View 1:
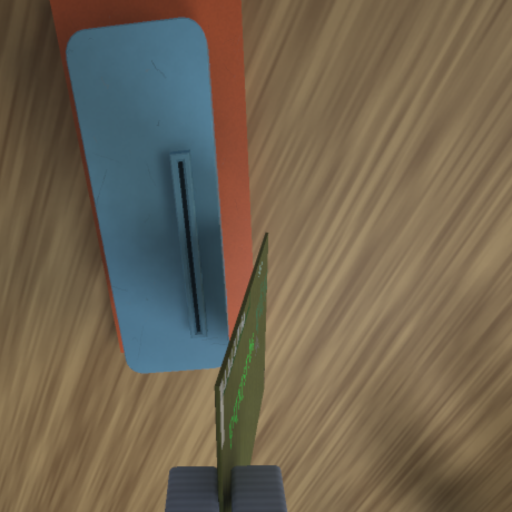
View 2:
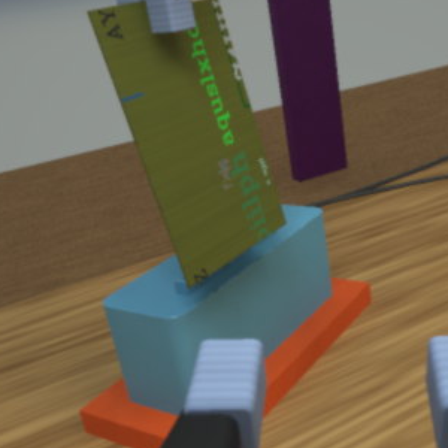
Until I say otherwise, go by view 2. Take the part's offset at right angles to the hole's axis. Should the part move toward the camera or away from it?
away
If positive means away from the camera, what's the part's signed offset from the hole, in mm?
-29.3 mm
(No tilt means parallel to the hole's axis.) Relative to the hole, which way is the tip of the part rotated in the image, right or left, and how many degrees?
Right, 7.7 degrees
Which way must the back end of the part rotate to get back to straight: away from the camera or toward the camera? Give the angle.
Toward the camera, 6.2°
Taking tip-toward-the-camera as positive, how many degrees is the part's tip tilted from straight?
6.2 degrees
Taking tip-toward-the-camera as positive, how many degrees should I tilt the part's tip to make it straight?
-6.2 degrees
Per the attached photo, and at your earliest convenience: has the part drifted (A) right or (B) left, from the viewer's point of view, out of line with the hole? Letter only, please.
A
